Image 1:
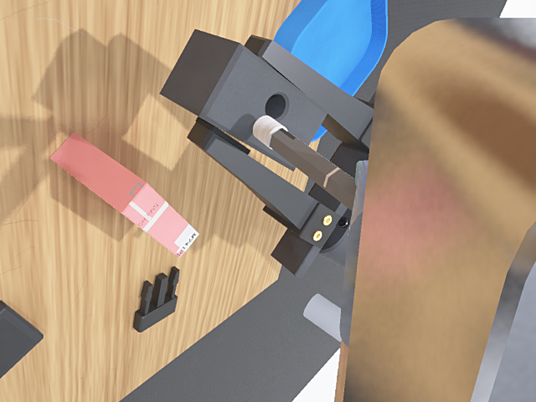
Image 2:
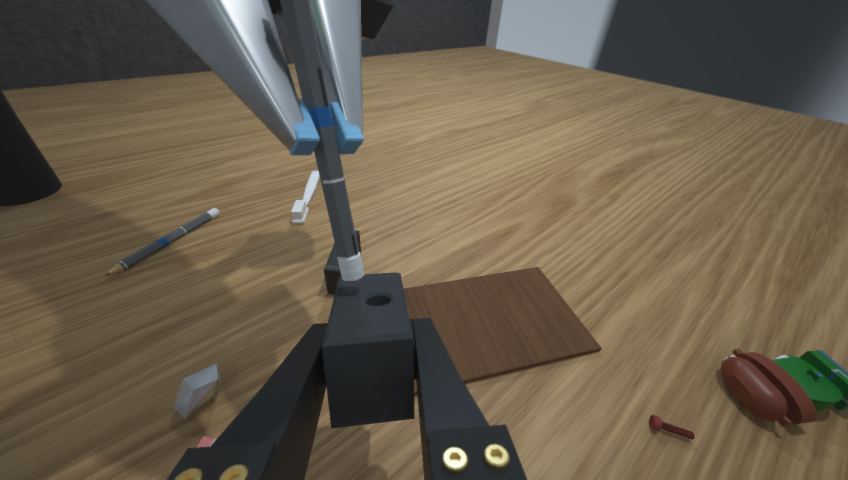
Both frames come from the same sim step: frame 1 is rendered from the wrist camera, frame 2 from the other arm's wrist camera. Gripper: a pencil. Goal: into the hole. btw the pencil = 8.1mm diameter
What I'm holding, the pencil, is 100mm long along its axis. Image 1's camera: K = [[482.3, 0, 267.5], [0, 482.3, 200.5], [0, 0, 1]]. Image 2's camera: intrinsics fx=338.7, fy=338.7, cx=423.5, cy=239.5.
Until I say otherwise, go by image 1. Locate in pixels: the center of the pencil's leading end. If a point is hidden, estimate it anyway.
x=261, y=126
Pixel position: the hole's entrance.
x=277, y=107
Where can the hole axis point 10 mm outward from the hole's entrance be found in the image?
x=295, y=115
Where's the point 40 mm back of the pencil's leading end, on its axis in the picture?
x=343, y=187
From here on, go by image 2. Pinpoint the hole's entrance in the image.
x=378, y=298
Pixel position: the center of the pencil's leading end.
x=353, y=278
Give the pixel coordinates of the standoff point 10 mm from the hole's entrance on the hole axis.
x=376, y=272
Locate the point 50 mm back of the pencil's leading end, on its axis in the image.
x=323, y=135
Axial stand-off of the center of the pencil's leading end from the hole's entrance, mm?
5.7 mm
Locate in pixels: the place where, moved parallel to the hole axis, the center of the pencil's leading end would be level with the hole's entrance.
x=354, y=292
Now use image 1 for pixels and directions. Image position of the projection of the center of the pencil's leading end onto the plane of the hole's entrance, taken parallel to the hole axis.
x=251, y=121
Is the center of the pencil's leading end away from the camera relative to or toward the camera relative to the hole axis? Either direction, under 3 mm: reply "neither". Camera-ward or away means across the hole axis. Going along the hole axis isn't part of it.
Toward
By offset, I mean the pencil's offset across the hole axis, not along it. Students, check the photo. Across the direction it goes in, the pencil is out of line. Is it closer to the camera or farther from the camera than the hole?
Closer
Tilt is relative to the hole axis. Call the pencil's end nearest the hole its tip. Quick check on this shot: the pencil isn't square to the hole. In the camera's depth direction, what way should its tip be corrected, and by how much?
Away from the camera, 3°
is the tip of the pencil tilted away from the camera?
no
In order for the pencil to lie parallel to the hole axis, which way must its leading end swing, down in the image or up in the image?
Down
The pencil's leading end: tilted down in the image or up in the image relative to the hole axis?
Up
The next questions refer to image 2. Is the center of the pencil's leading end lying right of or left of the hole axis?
Left
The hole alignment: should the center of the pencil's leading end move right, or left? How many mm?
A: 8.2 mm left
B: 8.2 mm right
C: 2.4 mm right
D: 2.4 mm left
B
